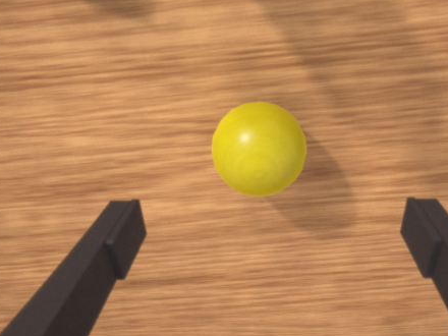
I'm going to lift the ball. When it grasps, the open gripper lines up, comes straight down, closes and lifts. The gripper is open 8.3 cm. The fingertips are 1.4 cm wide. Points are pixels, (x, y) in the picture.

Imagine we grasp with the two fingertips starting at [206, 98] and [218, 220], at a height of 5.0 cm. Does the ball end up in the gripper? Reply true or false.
false
